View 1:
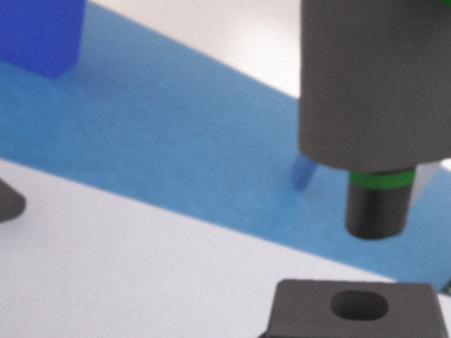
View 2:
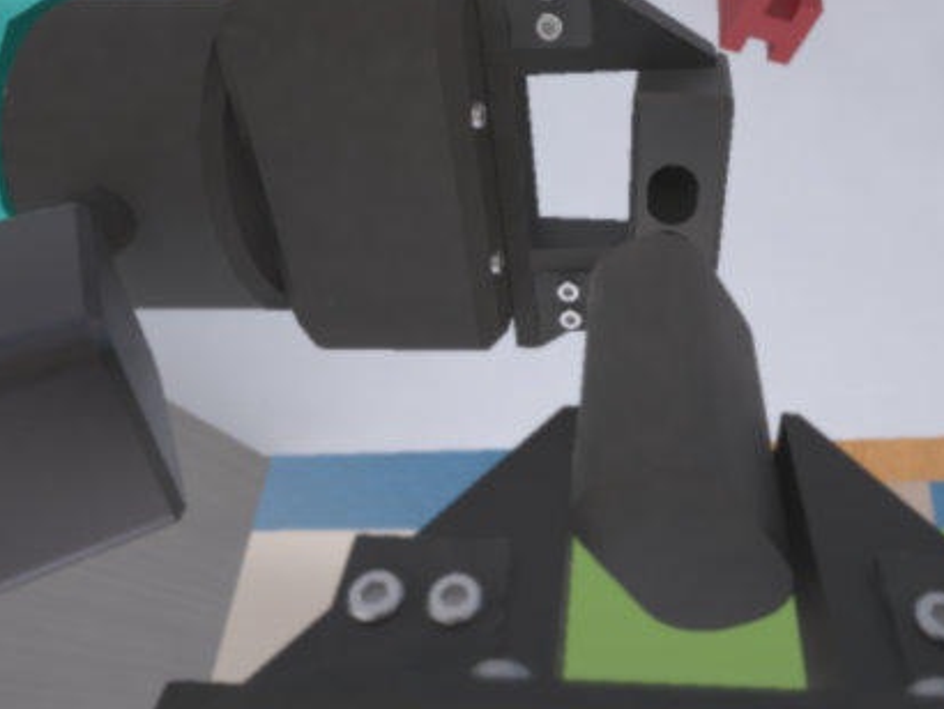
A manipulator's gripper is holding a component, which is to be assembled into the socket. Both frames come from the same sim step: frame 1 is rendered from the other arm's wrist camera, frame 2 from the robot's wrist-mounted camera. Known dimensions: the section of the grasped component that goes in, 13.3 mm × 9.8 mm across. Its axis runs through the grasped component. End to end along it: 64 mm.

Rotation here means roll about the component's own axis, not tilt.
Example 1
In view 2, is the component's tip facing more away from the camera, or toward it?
Away
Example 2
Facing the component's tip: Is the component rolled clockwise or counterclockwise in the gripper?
Clockwise
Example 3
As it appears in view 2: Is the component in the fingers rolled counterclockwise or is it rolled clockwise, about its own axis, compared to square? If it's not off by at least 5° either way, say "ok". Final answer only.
Counterclockwise
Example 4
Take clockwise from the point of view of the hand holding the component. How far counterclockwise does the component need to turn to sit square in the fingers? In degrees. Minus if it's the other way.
-32
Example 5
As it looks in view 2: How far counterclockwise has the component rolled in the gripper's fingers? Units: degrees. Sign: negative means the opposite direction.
32
